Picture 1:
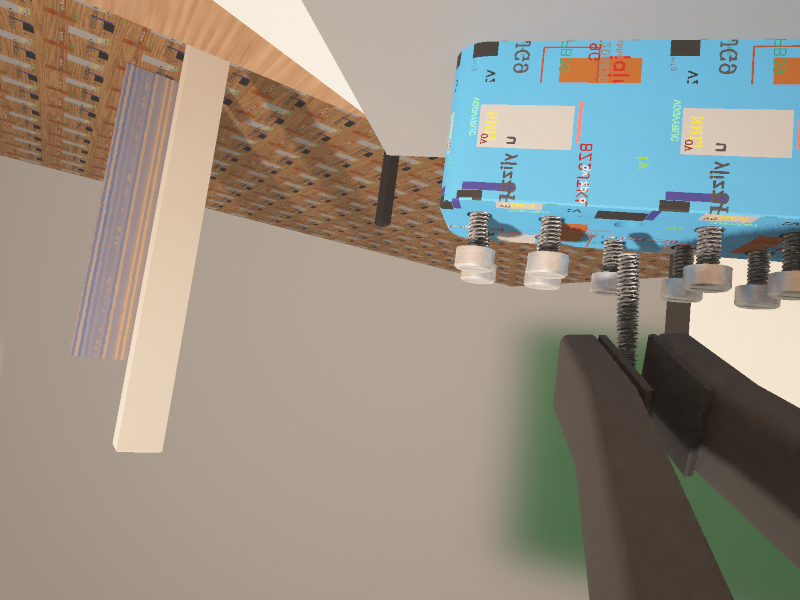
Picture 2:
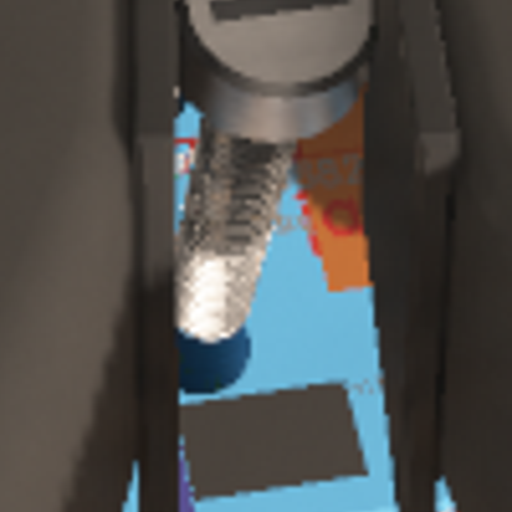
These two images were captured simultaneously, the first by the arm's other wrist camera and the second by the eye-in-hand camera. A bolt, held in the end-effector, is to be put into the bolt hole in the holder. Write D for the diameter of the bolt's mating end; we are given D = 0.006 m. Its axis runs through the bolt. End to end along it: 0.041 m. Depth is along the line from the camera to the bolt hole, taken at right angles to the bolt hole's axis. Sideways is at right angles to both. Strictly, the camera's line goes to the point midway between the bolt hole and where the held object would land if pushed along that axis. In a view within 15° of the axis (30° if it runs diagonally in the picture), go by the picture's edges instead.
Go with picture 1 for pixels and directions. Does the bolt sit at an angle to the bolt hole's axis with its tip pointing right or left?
left
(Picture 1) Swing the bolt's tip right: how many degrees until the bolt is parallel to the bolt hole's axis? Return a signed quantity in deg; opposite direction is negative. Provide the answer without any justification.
+3
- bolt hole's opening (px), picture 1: (628, 224)
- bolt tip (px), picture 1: (629, 254)
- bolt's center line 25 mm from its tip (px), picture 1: (626, 345)
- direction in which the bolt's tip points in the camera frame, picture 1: [0.07, -0.99, 0.11]
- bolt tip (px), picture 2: (207, 301)
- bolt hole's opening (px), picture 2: (197, 344)
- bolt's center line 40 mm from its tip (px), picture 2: (278, 9)
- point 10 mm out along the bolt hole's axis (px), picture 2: (219, 286)
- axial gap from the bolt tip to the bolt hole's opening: 9 mm
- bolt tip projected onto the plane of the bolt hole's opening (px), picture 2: (189, 351)
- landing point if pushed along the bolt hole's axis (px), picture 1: (631, 224)
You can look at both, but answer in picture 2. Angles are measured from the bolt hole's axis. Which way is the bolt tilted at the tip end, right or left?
Right
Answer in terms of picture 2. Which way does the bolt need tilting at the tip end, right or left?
Left
